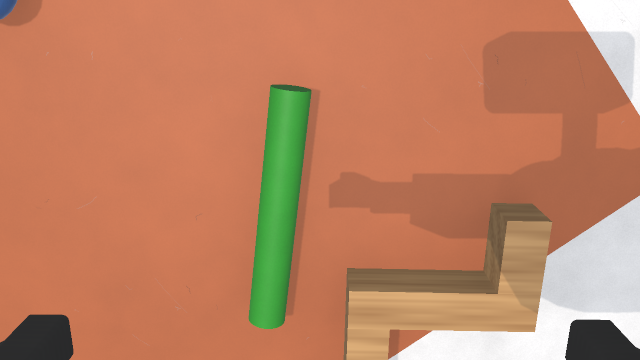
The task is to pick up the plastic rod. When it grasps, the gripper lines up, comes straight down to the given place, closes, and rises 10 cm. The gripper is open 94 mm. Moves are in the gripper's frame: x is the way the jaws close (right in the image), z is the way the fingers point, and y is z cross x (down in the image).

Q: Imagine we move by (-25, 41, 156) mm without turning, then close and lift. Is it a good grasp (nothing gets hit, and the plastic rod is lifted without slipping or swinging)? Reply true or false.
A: false

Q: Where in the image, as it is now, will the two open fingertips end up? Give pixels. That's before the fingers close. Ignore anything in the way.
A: (172, 224) and (365, 226)

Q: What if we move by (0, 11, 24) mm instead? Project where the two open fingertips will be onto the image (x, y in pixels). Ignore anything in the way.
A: (122, 317) and (517, 321)

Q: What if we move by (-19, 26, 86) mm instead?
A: (135, 260) and (398, 262)

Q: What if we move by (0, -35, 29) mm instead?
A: (110, 121) and (532, 124)

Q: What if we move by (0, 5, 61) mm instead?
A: (164, 233) and (476, 236)
